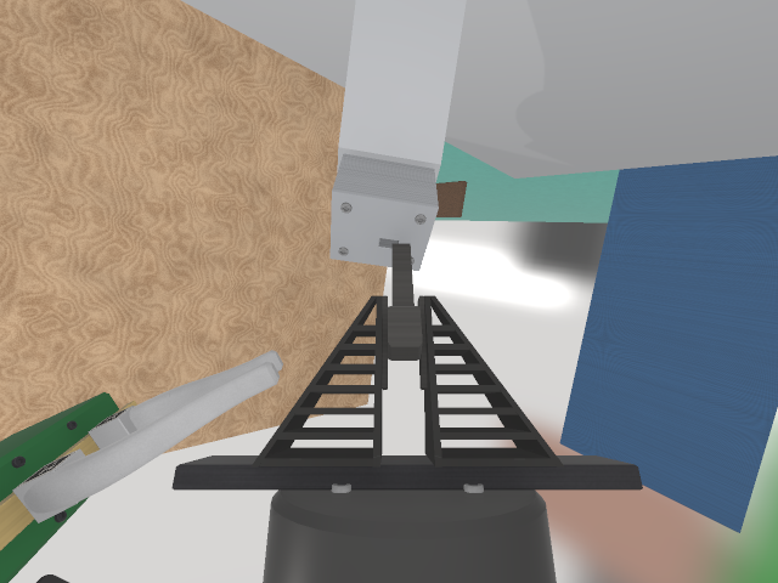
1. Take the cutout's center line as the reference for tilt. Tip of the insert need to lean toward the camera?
No

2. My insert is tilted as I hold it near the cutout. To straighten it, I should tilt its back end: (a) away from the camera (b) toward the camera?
b

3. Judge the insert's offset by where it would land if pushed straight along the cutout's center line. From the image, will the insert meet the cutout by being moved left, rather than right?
Yes

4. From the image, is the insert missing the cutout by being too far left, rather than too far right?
No

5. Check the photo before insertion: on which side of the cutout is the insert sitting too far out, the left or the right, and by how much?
The right, 5 mm

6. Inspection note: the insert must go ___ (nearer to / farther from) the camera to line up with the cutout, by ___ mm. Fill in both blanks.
Farther from, 1 mm

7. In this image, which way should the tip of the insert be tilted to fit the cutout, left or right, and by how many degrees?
Right, 2.5 degrees

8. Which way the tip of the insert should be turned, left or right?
It should be turned to the right.

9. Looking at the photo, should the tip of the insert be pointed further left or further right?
It should be pointed further right.

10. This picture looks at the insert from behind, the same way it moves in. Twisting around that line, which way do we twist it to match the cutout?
Clockwise.
